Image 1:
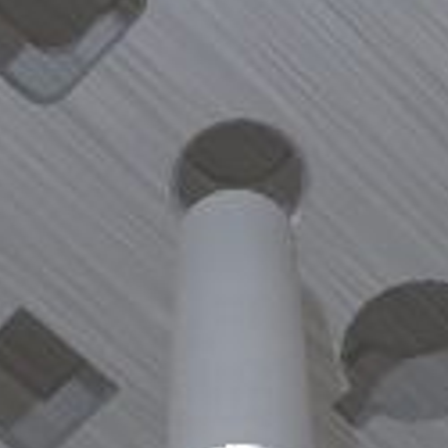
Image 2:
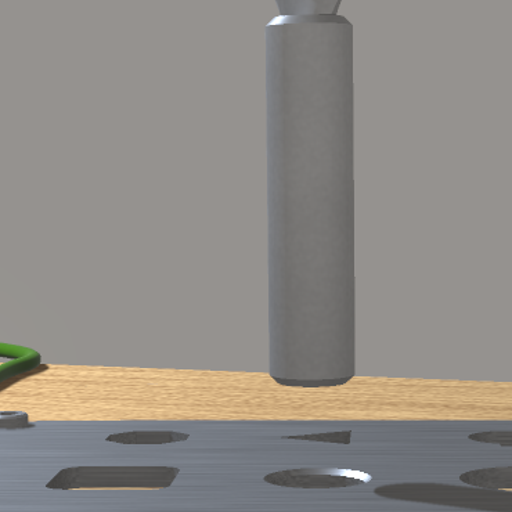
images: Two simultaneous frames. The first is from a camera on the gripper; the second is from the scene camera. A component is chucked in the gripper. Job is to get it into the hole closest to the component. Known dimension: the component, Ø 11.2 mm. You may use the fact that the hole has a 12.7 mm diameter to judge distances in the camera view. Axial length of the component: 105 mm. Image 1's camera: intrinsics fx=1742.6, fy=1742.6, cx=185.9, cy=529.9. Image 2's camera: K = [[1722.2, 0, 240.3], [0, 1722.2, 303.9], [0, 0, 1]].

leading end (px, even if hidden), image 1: (235, 240)
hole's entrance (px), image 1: (240, 186)
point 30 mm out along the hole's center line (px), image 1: (246, 325)
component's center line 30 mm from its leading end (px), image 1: (239, 400)
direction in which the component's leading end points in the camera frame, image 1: [0.01, -0.56, 0.83]
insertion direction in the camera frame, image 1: [0.01, -0.56, 0.83]
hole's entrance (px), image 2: (317, 477)
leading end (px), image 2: (312, 382)
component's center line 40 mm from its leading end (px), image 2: (309, 73)
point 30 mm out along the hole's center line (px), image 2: (315, 250)
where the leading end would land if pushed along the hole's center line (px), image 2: (313, 478)
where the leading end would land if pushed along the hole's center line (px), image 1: (233, 186)

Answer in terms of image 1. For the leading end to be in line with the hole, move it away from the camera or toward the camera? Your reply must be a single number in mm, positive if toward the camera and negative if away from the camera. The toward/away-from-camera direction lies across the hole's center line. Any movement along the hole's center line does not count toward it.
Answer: -0.1

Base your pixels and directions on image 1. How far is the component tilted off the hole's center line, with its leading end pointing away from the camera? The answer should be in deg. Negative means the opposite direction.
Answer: 0

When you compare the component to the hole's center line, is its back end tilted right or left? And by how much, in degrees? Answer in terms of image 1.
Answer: 0°

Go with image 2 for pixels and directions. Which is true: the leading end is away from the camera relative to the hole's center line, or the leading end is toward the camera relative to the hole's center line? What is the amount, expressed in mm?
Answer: toward, 0.5 mm
